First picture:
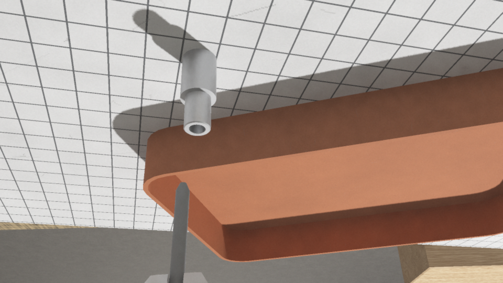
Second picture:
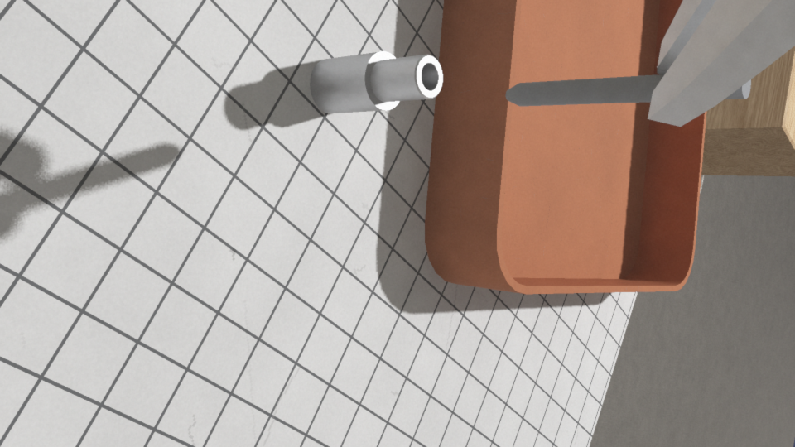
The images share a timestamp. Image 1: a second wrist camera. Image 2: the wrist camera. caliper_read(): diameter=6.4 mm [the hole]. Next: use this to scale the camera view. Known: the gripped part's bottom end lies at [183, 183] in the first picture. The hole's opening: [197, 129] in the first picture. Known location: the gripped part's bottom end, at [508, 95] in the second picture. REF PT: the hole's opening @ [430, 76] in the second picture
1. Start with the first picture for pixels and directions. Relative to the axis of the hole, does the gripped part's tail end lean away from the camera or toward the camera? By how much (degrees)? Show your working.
If it were straight, the gripped part would be seen about 65° from end-on
It's seen about 65° from end-on
Its tail end leans 65 - 65 = 0°
Answer: 0°
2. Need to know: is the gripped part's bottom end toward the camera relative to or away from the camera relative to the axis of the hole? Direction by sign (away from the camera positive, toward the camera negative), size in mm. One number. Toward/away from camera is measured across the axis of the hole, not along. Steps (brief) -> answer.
The first picture: tip at [183, 183], hole at [197, 129]
The second picture: tip at [508, 95], hole at [430, 76]
Let g be the gap along the axis, d the offset away from the first picture's camera, and s the offset to the right in the first picture
s ≈ -4.2 mm
In the first picture it looks 20.0 mm out along the axis: 0.85 g + 0.53 d + 0.01 s = 20.0
In the second picture it looks 5.5 mm across the axis (down is positive): 0.62 d - 0.78 s = 5.5
Solving: g = 21.3 mm, d = 3.6 mm
Answer: 3.6
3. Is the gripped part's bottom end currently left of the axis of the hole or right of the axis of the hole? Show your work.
Tip at [183, 183], hole at [197, 129]
Gap along the axis ≈ 21.4 mm
Pushed straight in, it lands at [185, 133]
Its miss has a component of 11.1 px left
Scale that way ≈ 2.61 px/mm
Offset = 11.1 / 2.61 = 4.3 mm
Answer: left
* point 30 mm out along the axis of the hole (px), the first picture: [194, 201]
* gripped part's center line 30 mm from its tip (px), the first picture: [177, 265]
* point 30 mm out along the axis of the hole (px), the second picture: [541, 66]
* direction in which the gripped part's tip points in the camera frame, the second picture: [-0.75, -0.08, 0.66]
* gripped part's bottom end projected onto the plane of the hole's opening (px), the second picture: [432, 100]
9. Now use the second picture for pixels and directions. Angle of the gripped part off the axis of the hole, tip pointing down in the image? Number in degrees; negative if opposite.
-1
